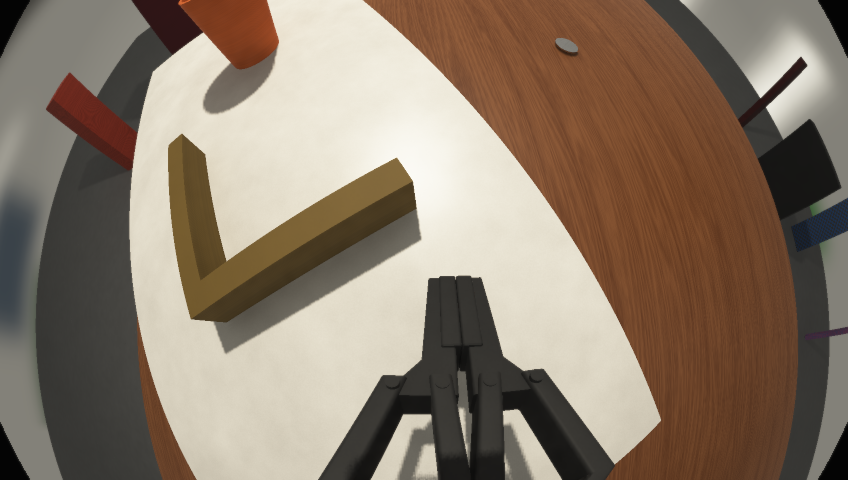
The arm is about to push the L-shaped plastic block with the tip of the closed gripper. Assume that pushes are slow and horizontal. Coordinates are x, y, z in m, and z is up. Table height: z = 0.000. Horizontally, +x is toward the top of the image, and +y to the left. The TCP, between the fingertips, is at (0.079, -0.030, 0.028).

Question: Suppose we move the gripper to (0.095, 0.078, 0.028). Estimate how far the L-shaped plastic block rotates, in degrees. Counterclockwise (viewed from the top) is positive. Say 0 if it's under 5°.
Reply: 0

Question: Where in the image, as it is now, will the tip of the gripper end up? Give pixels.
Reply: (251, 256)

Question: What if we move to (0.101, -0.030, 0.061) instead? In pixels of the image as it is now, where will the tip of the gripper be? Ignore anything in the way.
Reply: (459, 221)
